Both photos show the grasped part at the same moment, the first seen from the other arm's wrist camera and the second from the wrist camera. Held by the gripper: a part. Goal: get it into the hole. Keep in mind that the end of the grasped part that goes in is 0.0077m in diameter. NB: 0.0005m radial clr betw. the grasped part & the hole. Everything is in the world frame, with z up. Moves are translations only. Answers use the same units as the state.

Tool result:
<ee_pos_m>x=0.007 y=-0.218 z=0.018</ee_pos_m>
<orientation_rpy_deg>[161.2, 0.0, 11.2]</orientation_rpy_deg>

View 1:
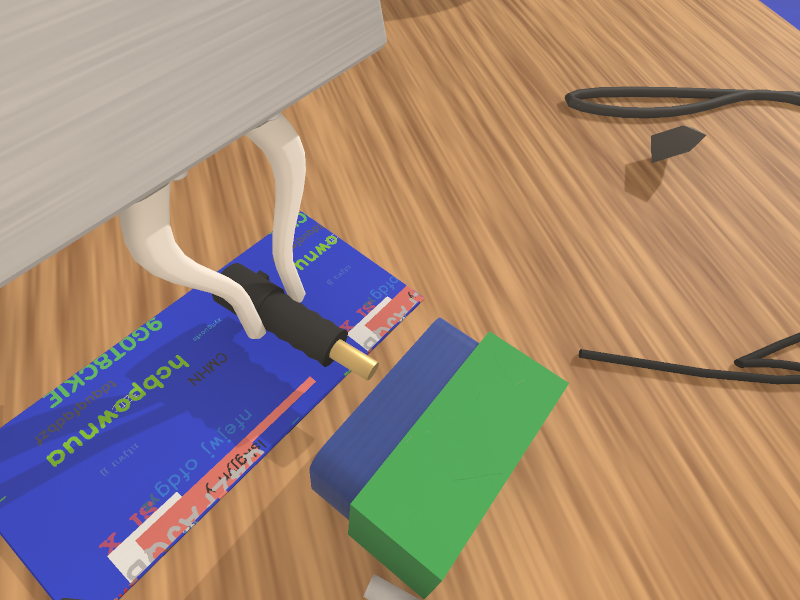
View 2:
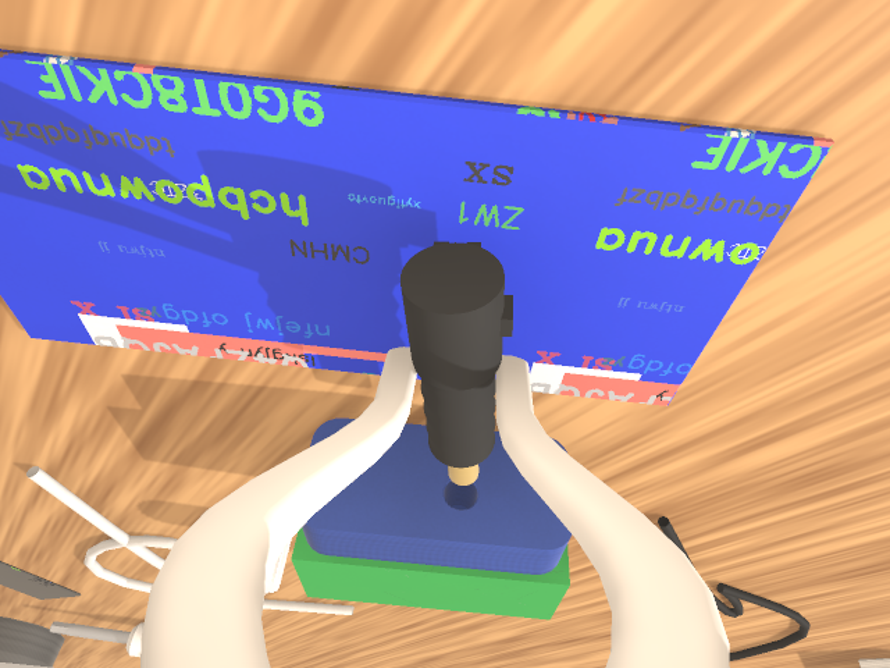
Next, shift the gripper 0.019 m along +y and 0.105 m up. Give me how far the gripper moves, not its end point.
x=0.000 y=0.019 z=0.105
